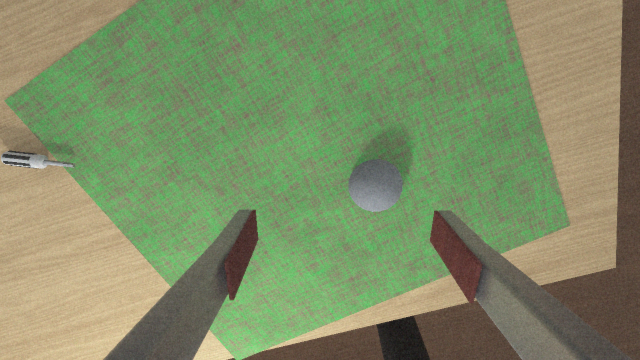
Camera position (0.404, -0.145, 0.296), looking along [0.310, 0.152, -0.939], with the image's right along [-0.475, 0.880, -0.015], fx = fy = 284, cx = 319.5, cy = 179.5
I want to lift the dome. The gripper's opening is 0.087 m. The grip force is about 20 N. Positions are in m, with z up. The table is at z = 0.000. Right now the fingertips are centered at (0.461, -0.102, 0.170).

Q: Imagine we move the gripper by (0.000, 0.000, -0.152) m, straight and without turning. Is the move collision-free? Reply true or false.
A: true
